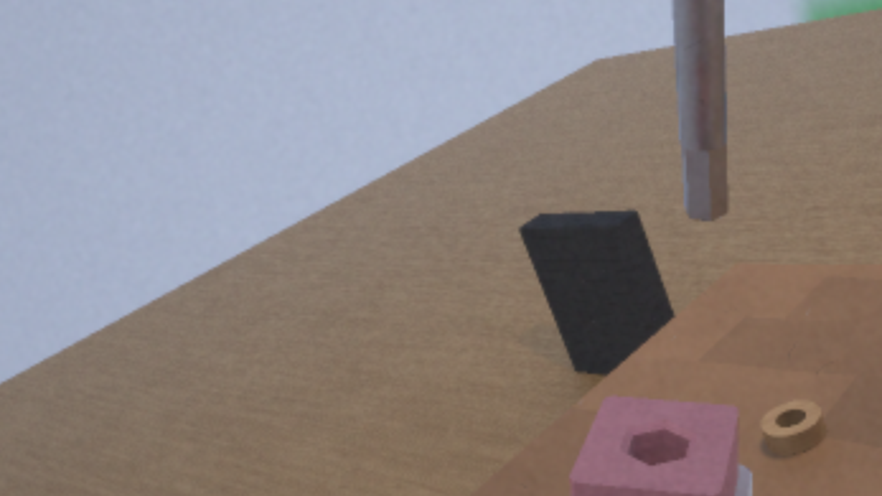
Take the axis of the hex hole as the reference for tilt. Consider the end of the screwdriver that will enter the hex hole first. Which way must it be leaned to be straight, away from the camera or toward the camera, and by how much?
Toward the camera, 9.5°
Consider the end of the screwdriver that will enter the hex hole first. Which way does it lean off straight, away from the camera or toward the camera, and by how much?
Away from the camera, 9.5°
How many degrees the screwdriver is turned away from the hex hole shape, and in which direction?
20.0° counterclockwise
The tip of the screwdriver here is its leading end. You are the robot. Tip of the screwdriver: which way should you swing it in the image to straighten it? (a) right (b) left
b
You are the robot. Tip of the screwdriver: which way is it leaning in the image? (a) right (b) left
a
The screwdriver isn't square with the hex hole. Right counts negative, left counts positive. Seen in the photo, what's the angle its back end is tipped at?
2.0°
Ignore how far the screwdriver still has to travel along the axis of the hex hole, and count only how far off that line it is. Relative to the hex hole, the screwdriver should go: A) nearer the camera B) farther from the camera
A
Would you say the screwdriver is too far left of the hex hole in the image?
No
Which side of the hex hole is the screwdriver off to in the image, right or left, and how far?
Right, 5.6 mm
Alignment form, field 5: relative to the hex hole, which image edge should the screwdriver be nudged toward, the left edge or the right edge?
Left edge
